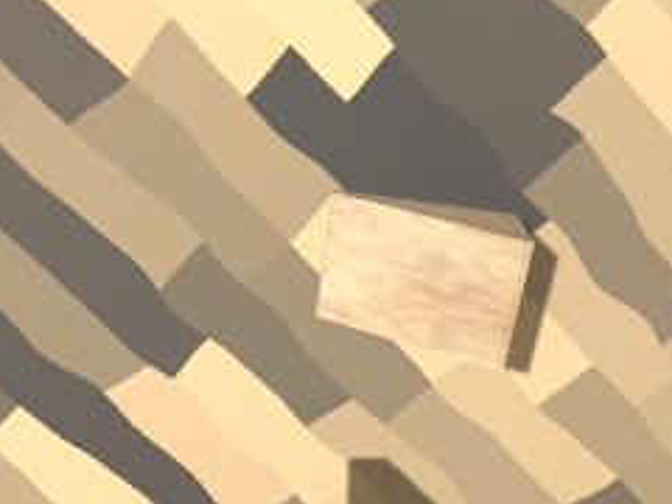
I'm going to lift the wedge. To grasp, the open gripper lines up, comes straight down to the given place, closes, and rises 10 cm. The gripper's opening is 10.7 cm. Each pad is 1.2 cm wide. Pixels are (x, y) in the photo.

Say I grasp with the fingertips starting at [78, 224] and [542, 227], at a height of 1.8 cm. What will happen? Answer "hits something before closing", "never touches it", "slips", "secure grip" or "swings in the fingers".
slips
